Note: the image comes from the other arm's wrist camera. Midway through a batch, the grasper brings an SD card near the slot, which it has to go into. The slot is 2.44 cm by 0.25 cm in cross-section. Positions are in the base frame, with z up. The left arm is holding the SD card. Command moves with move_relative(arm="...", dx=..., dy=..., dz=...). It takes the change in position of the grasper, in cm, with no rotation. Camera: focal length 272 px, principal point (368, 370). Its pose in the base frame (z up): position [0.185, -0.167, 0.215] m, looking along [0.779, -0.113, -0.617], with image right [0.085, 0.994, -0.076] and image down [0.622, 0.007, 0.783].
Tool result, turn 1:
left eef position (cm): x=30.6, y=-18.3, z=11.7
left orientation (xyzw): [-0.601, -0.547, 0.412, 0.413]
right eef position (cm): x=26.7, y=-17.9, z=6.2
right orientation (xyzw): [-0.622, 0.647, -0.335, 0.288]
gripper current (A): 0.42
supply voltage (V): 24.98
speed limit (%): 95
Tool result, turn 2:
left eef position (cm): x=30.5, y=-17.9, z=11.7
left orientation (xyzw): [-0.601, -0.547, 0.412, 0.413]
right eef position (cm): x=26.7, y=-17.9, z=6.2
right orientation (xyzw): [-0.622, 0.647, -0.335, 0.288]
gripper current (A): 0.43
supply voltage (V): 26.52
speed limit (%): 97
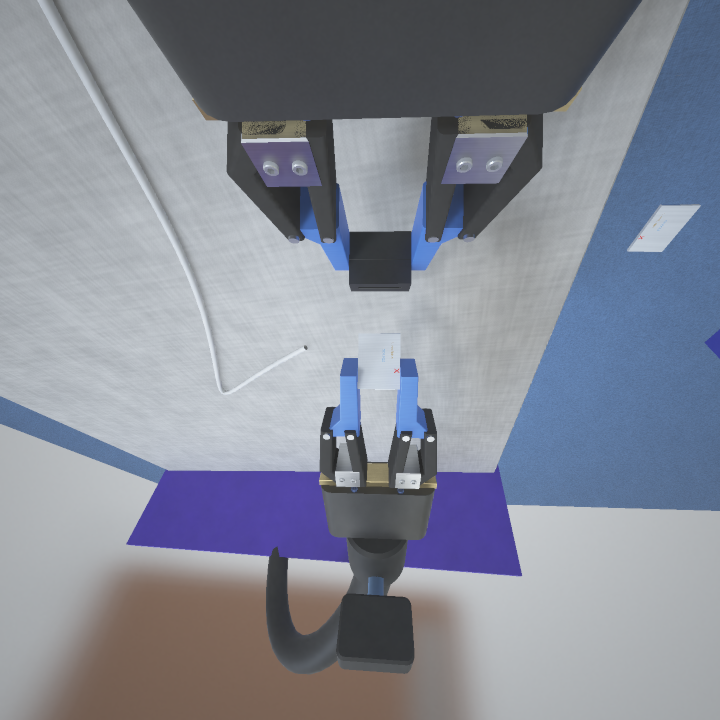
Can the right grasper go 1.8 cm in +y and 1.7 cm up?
move_relative(arm="right", dx=0.0, dy=1.8, dz=1.7)
